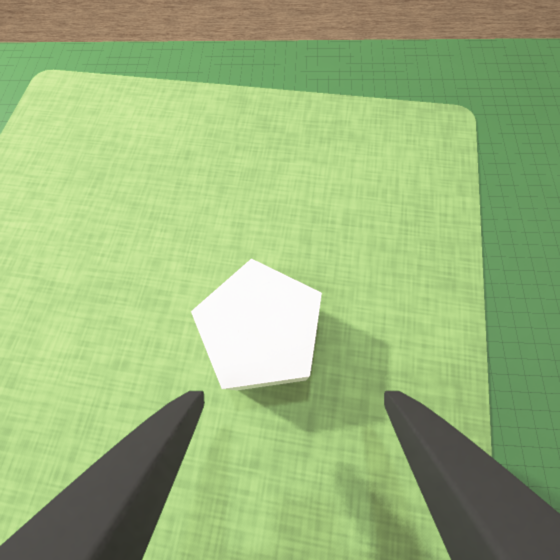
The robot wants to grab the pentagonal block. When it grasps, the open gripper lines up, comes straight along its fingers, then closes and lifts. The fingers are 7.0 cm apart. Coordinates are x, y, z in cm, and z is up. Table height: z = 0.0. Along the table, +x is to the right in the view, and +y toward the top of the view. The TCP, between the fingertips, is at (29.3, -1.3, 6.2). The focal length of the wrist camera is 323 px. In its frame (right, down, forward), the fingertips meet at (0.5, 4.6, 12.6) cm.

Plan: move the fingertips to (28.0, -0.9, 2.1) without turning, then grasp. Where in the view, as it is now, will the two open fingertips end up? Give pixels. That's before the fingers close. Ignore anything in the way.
(199, 389) and (335, 389)

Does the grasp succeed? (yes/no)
no

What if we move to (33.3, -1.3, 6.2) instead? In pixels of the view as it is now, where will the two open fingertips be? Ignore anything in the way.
(306, 397) and (489, 397)

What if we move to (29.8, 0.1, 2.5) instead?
(235, 368) and (372, 368)

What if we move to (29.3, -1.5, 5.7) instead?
(207, 403) and (381, 403)

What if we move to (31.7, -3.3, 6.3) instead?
(264, 453) and (457, 455)
